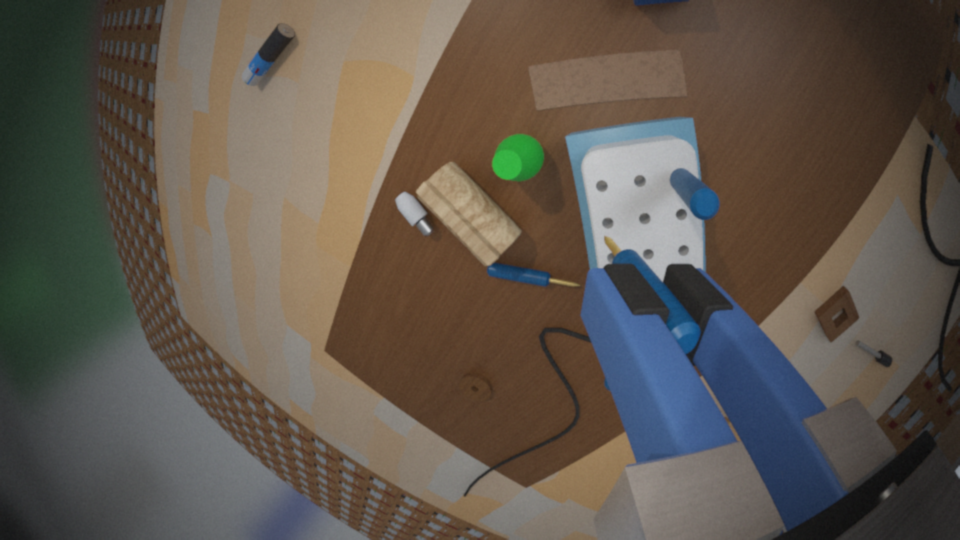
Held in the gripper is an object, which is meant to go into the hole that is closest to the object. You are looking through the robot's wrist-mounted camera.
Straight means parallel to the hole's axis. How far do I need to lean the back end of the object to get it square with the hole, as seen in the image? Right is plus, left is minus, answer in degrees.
-20°

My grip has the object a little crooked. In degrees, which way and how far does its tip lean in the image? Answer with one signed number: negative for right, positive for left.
20°

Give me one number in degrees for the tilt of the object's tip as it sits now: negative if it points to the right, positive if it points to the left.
+20°

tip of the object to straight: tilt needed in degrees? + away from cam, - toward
+3°

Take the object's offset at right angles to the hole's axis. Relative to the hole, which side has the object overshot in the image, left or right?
Left

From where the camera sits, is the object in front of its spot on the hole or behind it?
in front

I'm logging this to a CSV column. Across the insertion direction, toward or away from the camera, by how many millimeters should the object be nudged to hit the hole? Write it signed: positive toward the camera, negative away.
-4.3
